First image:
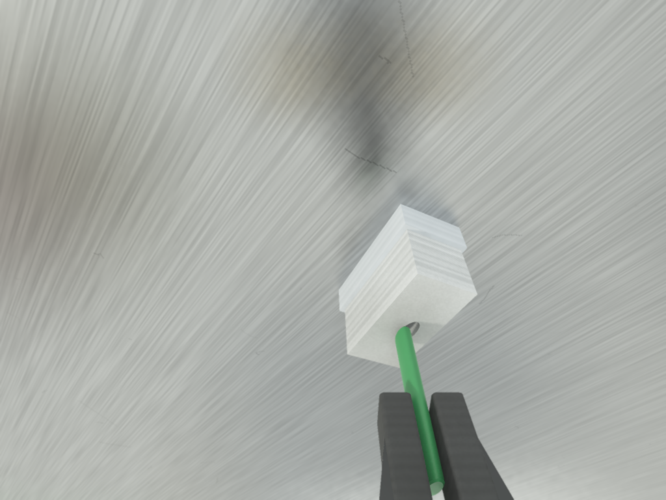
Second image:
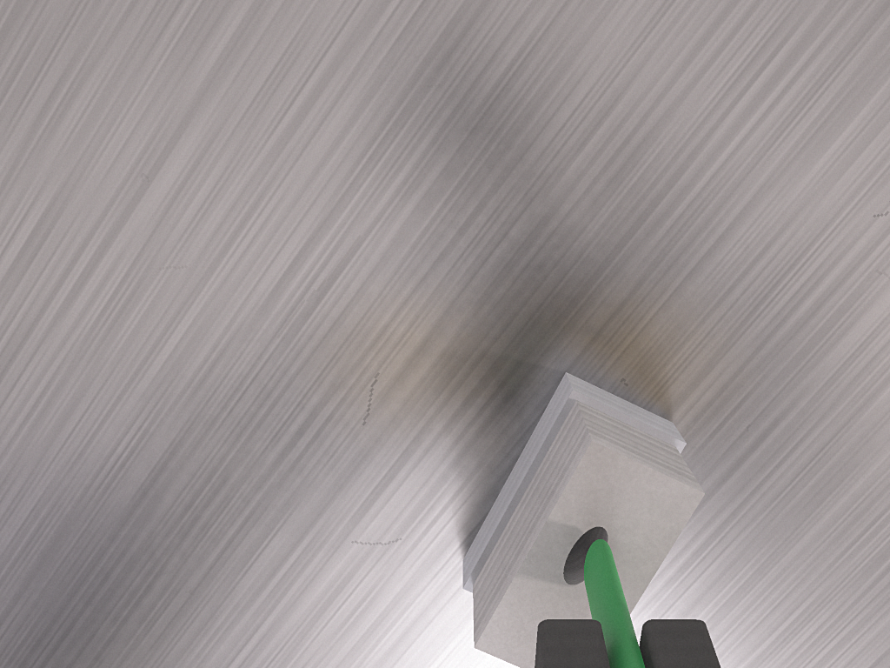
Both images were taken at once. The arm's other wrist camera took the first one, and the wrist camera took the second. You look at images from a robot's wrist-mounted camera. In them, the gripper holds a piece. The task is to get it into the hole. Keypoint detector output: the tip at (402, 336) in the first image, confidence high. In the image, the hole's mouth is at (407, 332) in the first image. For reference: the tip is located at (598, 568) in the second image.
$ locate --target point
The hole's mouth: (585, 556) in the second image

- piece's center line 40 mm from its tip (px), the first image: (433, 486)
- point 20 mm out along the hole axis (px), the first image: (418, 395)
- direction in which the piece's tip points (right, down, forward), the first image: [-0.05, -0.69, 0.73]
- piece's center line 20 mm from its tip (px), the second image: (618, 648)
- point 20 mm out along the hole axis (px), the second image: (607, 635)
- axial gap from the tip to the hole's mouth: 1.9 mm
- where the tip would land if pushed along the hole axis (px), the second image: (596, 562)
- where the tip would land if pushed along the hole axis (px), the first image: (401, 330)
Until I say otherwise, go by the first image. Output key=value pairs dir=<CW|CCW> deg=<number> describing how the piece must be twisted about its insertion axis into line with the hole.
dir=CW deg=26
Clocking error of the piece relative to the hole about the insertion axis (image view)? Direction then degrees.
CCW 26 deg
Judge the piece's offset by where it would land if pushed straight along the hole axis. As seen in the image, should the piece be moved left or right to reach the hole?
Right
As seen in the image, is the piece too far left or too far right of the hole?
Too far left
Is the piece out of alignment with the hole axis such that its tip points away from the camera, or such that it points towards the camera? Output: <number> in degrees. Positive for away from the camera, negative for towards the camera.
-1
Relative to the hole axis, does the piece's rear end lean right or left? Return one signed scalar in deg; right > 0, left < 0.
+1
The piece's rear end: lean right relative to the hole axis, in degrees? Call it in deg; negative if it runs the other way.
+1
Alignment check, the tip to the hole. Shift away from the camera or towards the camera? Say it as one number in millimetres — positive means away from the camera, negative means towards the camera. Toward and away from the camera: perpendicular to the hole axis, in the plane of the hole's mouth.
+1.4
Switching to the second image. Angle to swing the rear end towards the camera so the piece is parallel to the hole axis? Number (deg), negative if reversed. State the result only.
-2
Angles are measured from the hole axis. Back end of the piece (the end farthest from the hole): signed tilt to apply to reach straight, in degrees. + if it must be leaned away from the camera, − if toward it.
2°
